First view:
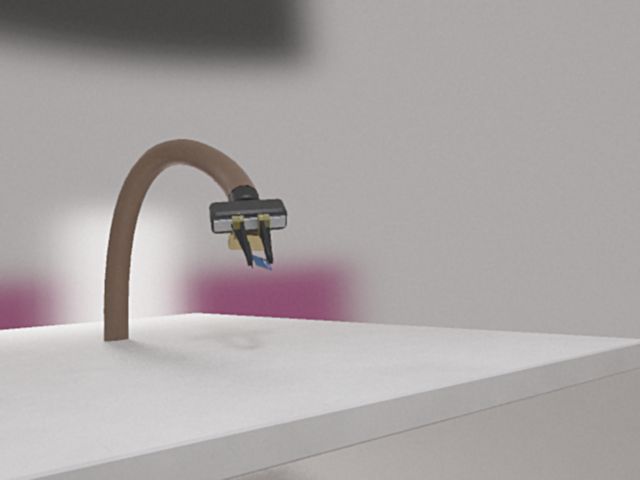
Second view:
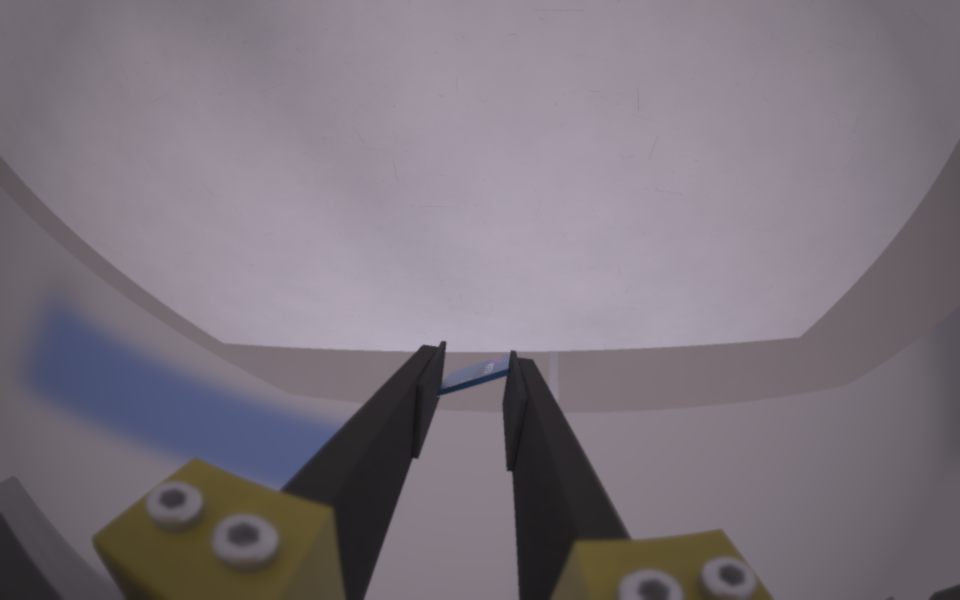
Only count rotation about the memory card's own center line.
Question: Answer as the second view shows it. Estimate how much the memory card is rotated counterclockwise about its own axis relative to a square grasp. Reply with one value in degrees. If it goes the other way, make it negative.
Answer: 26
